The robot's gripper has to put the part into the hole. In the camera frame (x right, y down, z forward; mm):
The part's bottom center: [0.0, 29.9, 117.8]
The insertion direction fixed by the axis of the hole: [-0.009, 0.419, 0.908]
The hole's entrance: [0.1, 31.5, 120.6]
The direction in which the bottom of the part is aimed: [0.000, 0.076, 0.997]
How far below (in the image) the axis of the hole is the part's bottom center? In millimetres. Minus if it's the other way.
-0.4
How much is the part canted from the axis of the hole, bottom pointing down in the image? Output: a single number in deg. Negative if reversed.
-20
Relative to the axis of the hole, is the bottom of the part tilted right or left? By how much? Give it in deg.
0°
